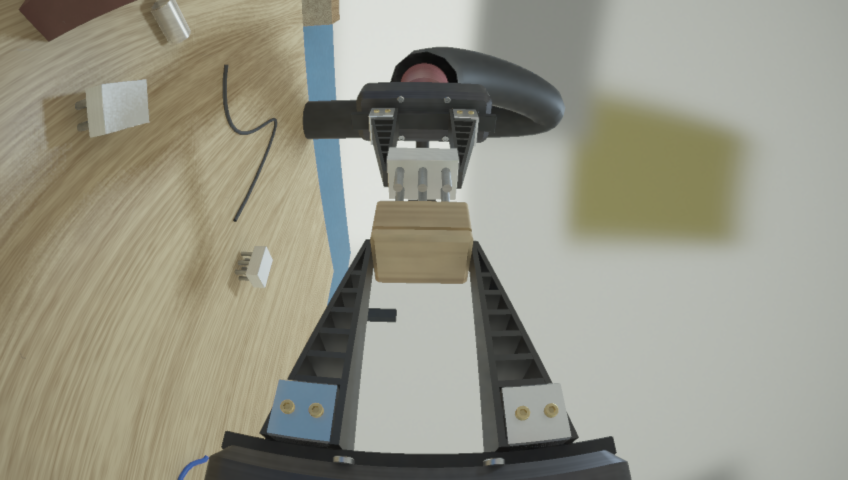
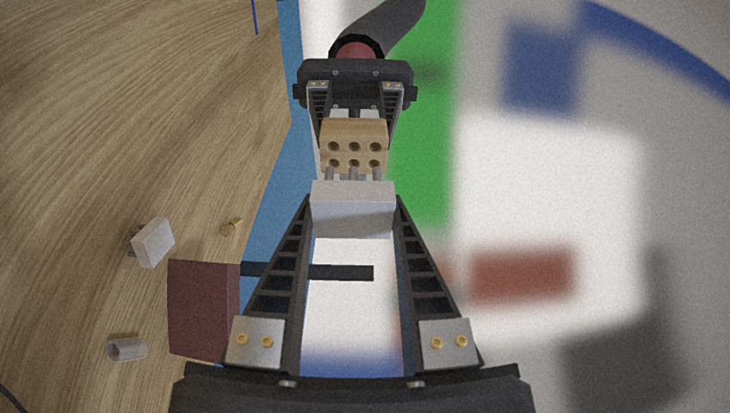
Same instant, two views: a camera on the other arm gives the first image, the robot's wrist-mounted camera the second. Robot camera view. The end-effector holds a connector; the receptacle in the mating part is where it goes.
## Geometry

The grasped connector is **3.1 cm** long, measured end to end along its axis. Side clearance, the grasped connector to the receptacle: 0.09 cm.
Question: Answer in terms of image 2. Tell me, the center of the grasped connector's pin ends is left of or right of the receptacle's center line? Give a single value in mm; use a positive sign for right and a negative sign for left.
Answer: 0.0

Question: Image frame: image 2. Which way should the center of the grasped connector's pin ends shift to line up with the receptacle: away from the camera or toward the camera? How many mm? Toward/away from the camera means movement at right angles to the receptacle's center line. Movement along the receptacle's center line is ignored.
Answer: 0.0 mm

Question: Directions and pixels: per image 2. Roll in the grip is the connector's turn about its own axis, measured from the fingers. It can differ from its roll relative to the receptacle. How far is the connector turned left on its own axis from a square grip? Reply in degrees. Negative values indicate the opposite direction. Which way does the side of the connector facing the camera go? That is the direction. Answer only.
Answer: 0
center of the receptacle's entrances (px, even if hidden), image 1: [421, 225]
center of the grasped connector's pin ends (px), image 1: [422, 198]
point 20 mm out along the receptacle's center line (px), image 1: [422, 199]
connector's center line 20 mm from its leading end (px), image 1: [422, 177]
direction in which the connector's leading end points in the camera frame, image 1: [-0.01, 0.66, -0.75]
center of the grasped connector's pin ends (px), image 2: [353, 178]
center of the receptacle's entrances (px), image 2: [353, 155]
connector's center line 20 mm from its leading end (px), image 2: [352, 205]
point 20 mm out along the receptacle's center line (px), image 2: [353, 177]
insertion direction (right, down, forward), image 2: [-0.02, -0.70, 0.72]
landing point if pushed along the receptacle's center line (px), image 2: [353, 155]
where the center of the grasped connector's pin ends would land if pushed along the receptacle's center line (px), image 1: [421, 225]
